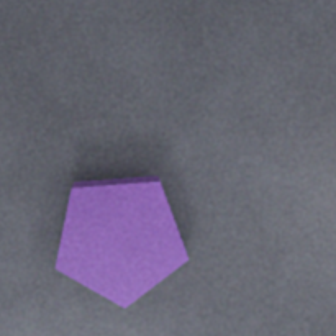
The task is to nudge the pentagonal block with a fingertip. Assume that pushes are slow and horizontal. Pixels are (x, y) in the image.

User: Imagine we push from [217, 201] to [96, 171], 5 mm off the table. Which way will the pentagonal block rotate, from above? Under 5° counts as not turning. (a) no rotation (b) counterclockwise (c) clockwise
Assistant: b
